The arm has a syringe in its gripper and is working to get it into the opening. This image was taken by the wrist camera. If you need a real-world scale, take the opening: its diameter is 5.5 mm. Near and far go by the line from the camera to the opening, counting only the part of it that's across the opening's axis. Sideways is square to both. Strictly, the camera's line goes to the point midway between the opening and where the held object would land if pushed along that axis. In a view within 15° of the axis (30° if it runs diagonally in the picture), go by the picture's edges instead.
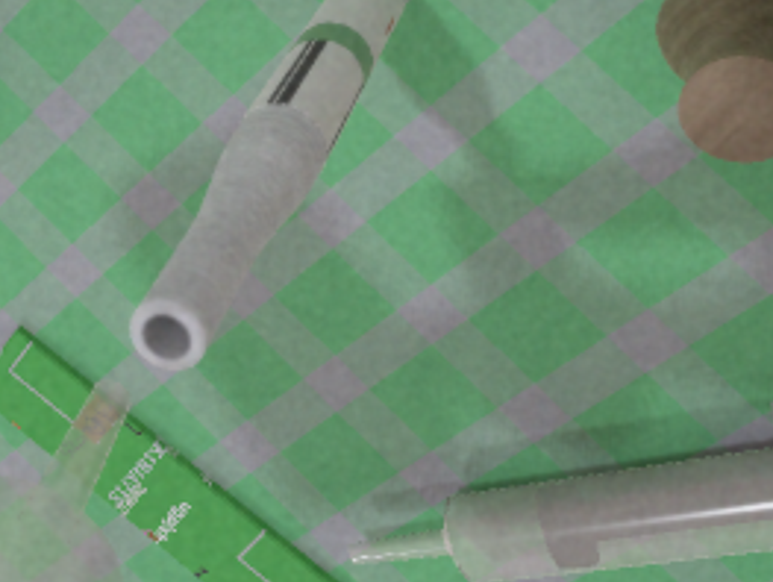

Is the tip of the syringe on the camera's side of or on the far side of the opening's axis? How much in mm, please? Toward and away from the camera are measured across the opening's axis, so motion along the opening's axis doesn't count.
5 mm to the far side

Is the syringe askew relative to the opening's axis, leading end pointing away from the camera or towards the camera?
towards

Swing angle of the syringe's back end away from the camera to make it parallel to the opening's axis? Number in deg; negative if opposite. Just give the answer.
-6

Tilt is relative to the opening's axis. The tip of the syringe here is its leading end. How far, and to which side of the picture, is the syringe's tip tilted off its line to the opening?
3° to the left

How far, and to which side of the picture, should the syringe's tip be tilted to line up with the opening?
3° to the right
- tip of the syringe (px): (112, 395)
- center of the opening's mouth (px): (166, 337)
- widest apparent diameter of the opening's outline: 53 px
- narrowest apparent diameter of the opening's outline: 42 px
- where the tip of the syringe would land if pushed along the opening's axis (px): (135, 359)
